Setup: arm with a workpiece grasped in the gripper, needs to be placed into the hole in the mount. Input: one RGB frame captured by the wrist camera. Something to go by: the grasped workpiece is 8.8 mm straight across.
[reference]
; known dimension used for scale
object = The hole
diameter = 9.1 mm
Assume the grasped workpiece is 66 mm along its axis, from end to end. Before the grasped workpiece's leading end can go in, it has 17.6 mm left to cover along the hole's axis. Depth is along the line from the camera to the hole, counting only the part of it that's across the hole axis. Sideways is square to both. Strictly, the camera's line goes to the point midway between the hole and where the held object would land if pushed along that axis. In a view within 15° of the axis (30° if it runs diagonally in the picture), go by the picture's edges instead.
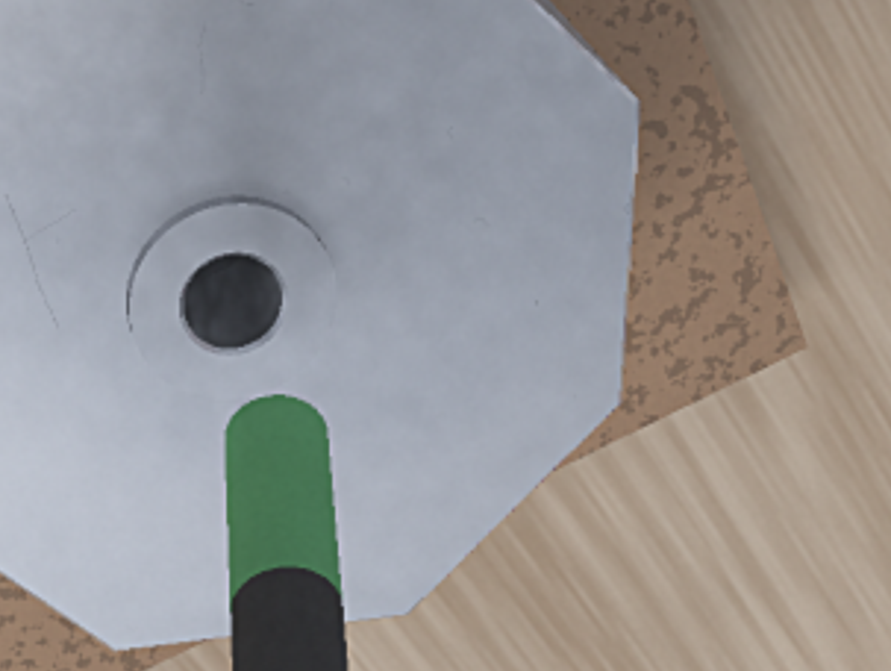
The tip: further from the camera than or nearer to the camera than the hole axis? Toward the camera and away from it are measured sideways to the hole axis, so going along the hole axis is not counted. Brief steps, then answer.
Tip at (275, 430), hole at (233, 304)
Gap along the axis ≈ 17.6 mm
Pushed straight in, it lands at (241, 343)
Its miss has a component of 39.2 px further from the camera
Scale that way ≈ 10.02 px/mm
Offset = 39.2 / 10.02 = 3.9 mm
Final answer: further

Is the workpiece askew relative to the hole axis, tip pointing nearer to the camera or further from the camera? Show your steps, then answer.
If it were straight, the workpiece would be seen about 29° from end-on
It's seen about 35° from end-on
Its back end leans 35 - 29 = 6° further from the camera, so its tip points nearer to the camera
Final answer: nearer

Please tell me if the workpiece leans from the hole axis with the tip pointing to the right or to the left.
right
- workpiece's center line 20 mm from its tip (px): (284, 578)
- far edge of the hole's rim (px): (250, 346)
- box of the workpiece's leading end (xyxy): [236, 398, 315, 462]
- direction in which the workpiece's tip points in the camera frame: [-0.01, -0.68, 0.73]
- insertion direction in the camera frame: [-0.15, -0.56, 0.81]
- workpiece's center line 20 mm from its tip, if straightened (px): (321, 545)
